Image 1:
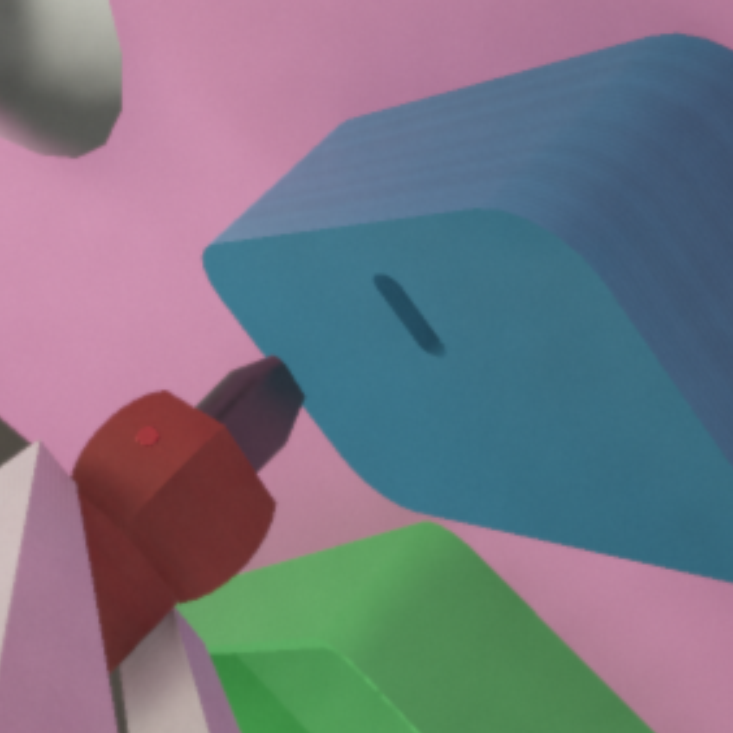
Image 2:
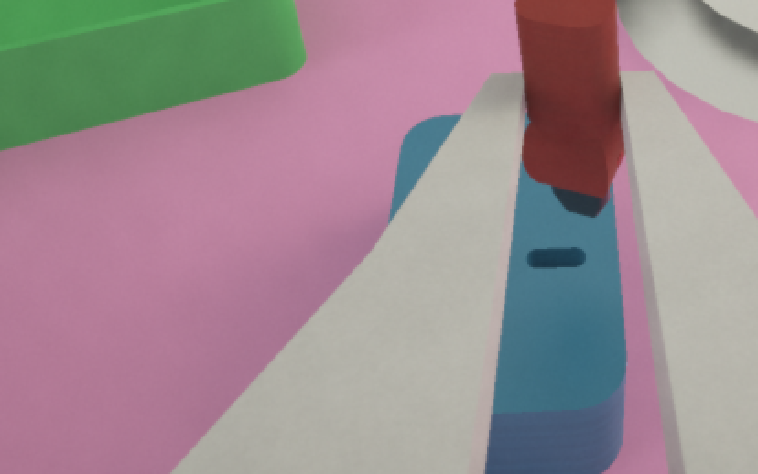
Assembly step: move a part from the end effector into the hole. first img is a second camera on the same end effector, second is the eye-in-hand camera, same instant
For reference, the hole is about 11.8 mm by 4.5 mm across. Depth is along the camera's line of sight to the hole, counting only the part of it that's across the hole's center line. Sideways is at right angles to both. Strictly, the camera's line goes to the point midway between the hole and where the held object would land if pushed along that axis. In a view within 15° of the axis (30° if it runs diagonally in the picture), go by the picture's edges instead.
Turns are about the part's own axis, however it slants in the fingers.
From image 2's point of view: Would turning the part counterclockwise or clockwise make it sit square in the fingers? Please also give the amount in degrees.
Counterclockwise, 22 deg

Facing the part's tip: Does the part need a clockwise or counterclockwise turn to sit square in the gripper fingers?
Clockwise

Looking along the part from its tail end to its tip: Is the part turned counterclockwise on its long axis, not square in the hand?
No

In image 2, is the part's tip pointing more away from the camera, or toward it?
Away

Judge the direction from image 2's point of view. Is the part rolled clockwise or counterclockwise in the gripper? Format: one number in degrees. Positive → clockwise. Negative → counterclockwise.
22
